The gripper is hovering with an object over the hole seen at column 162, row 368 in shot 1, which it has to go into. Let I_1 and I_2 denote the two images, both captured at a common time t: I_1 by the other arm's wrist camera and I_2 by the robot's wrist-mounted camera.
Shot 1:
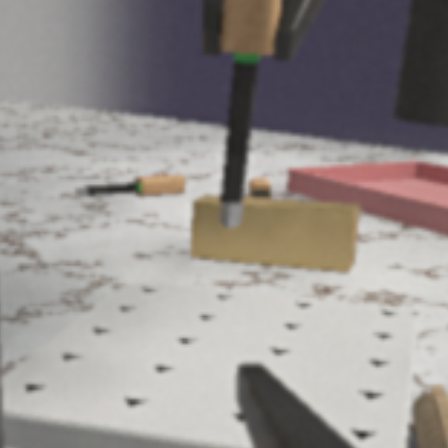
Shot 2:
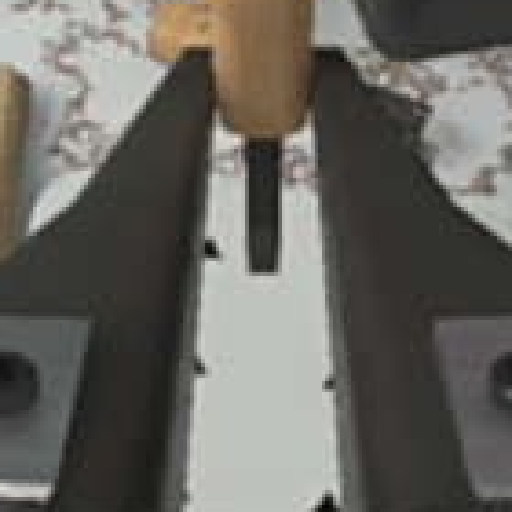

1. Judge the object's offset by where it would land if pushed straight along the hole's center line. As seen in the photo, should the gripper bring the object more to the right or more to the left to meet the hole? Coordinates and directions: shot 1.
It should bring it more to the left.
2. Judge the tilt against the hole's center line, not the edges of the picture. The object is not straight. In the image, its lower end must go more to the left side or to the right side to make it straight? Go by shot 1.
right
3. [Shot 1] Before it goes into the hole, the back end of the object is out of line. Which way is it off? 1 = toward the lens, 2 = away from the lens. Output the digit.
1
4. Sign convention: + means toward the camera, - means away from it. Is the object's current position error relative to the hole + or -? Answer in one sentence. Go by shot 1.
The error is +.
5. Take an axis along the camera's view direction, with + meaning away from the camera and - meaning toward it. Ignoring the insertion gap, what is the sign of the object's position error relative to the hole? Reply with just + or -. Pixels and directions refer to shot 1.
-
